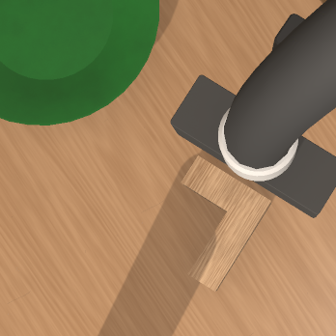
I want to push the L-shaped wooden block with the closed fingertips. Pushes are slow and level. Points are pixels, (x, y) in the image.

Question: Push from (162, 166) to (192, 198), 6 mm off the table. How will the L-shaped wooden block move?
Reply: It slides along with almost no turn.
